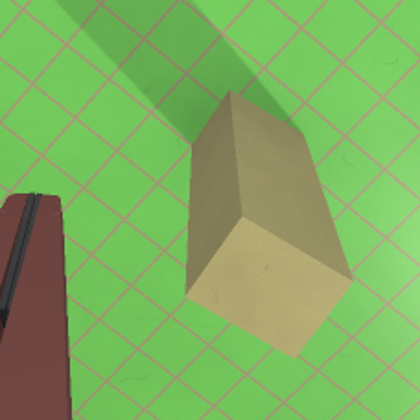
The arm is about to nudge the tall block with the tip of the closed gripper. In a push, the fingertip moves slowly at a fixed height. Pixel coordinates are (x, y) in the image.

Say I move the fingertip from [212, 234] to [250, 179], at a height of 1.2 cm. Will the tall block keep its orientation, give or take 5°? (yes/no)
no
